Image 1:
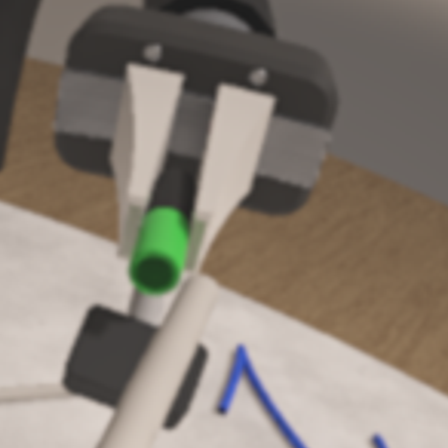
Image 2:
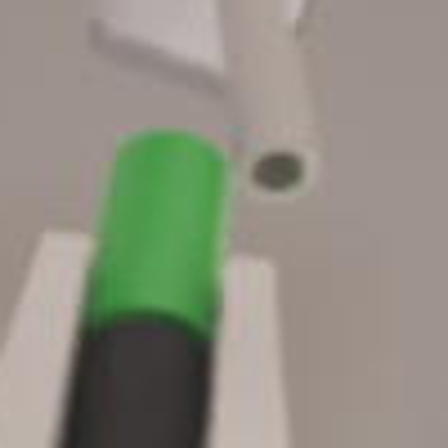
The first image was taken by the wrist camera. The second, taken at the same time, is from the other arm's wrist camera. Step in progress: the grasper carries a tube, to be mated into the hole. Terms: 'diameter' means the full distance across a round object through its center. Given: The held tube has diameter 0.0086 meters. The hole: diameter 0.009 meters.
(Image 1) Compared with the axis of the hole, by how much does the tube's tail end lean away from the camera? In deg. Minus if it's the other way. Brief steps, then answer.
If it were straight, the tube would be seen about 28° from end-on
It's seen about 28° from end-on
Its tail end leans 28 - 28 = 0°
Answer: 0
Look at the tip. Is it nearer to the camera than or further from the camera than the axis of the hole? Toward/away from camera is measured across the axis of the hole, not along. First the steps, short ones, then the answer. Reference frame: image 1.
Tip at [200, 291], hole at [154, 273]
Gap along the axis ≈ 1.3 mm
Pushed straight in, it lands at [200, 288]
Its miss has a component of 5.5 px further from the camera
Scale that way ≈ 3.8 px/mm
Offset = 5.5 / 3.8 = 1.4 mm
Answer: further
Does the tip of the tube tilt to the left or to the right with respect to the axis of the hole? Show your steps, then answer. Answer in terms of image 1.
Tip at [200, 291]
50 mm back along its center line: [143, 407]
If it were straight, that would be at [180, 419]
The difference has a component of 38.4 px to the left
At about 5.53 px/mm, that's 38.4 / 5.53 = 6.9 mm
Its tail end leans asin(6.9 / 50) = 8° that way, so its tip points to the right
Answer: right
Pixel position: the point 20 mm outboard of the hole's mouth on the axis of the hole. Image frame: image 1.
[143, 316]
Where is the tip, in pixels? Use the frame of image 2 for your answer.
[278, 172]
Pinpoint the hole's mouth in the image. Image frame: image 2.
[170, 172]
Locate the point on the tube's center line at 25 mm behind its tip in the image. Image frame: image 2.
[256, 31]
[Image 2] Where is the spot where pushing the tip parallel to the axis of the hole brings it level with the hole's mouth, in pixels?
[277, 180]
